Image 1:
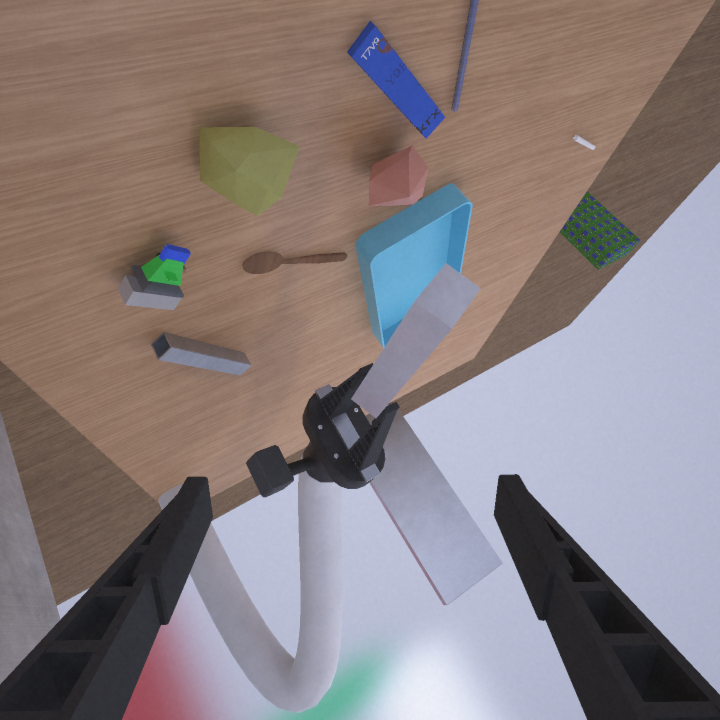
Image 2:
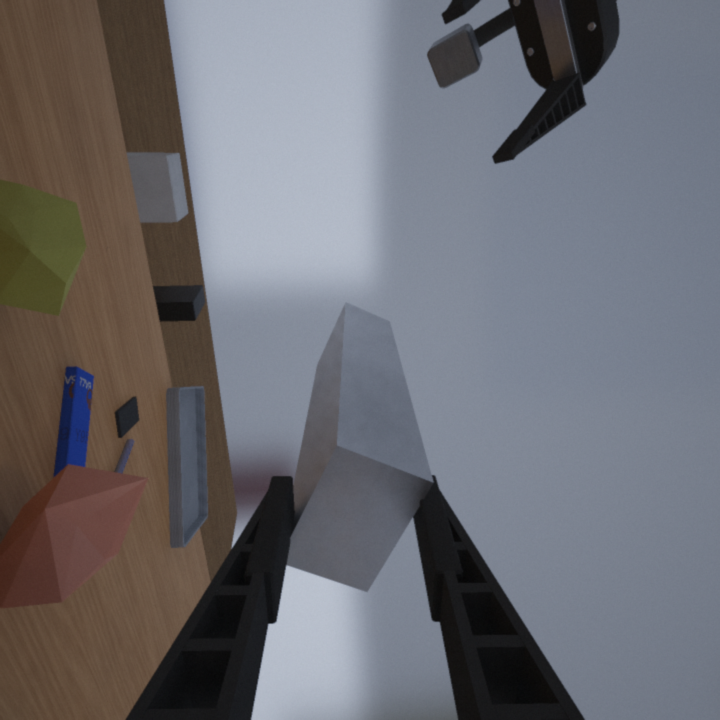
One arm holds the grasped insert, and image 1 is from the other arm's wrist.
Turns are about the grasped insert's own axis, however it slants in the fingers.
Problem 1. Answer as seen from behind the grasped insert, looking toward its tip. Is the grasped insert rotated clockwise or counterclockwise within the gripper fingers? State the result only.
Clockwise
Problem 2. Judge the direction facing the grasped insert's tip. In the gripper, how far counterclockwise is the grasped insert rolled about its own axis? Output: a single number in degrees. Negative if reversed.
+24
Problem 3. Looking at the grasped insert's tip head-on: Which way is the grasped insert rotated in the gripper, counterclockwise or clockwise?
Counterclockwise
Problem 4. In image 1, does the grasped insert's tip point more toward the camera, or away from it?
Toward
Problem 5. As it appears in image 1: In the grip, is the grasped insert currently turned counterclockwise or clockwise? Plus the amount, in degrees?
Counterclockwise, 24 deg
